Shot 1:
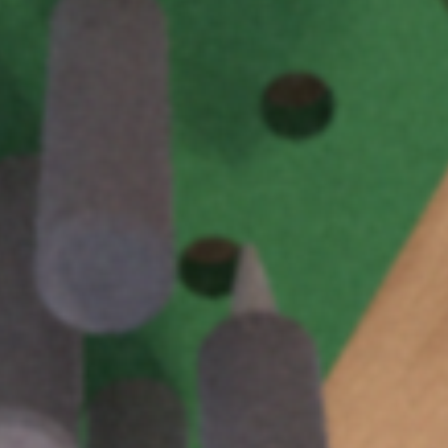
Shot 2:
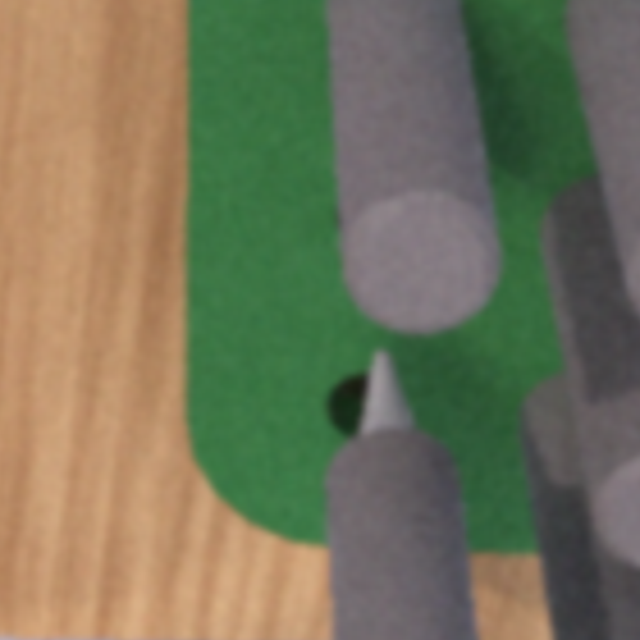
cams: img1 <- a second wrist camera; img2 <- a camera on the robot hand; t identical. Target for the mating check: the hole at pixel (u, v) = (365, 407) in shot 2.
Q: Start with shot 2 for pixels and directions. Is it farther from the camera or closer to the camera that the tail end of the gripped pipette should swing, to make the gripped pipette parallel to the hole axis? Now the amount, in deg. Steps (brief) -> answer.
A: If it were straight, the gripped pipette would be seen about 31° from end-on
It's seen about 31° from end-on
Its tail end leans 31 - 31 = 0°
=> 0 degrees

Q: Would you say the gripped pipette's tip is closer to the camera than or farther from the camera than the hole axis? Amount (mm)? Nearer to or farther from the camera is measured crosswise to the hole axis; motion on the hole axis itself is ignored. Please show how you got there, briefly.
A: Shot 2: tip at (382, 356), hole at (365, 407)
Shot 1: tip at (248, 249), hole at (297, 106)
Let g be the gap along the axis, d the offset away from shot 2's camera, and s the offset to the right in shot 2
s ≈ 1.9 mm
In shot 2 it looks -4.2 mm out along the axis: 0.54 g + 0.84 d - 0.01 s = -4.2
In shot 1 it looks 12.5 mm out along the axis: 0.46 g - 0.8 d - 0.39 s = 12.5
Solving: g = 9.5 mm, d = -11.1 mm
=> closer, 11.1 mm

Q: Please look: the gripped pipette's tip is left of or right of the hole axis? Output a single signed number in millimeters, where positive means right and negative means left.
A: 1.9

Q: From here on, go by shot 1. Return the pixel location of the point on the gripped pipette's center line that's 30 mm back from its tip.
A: (263, 431)

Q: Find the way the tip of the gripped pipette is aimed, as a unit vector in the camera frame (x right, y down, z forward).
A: [-0.07, -0.65, 0.76]

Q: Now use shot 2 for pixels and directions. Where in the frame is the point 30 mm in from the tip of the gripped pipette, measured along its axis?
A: (398, 560)

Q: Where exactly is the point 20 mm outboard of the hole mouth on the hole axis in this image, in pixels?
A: (373, 531)

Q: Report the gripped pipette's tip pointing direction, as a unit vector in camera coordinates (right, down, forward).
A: [-0.07, -0.65, 0.76]

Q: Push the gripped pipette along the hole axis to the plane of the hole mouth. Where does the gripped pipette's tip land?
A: (377, 300)

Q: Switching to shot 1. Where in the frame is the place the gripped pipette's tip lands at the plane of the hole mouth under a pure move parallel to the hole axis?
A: (244, 199)

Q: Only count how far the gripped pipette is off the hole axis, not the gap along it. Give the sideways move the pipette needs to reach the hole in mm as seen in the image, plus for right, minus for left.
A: +6.2 mm
